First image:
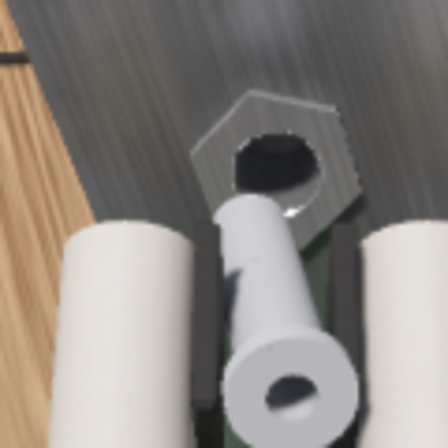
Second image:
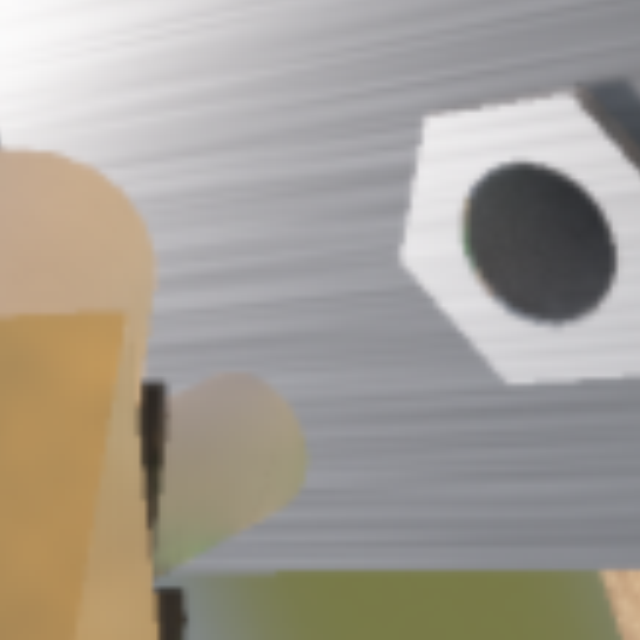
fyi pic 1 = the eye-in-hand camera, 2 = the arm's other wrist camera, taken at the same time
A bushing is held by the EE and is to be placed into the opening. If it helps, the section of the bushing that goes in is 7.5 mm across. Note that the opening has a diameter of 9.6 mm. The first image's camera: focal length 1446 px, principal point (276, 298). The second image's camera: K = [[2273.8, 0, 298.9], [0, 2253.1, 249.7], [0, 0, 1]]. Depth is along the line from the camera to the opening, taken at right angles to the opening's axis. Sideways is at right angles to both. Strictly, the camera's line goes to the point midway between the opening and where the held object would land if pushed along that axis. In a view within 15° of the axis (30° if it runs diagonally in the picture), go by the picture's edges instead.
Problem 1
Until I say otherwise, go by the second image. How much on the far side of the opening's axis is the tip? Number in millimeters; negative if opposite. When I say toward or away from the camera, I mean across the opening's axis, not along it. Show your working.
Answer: The second image: tip at (246, 442), opening at (537, 245)
The first image: tip at (250, 231), opening at (276, 174)
Let g be the gap along the axis, d the offset away from the second image's camera, and s the offset downward in the second image
s ≈ -0.7 mm
In the second image it looks 17.4 mm out along the axis: 0.61 g + 0.8 d = 17.4
In the first image it looks 5.4 mm out along the axis: 0.39 g - 0.68 d + 0.62 s = 5.4
Solving: g = 22.7 mm, d = 4.4 mm
Final answer: 4.4
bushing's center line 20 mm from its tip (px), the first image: (274, 325)
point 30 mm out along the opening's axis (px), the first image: (276, 302)
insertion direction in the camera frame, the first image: [0.00, -0.46, 0.89]
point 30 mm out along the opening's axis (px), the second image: (220, 479)
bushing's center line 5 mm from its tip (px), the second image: (182, 475)
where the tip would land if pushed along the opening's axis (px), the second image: (480, 272)
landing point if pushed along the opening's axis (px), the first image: (253, 142)
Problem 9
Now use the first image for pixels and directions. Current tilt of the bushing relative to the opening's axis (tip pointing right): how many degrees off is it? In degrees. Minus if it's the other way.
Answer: -6
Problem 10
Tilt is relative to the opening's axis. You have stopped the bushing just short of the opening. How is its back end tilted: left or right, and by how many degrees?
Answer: Right, 6°
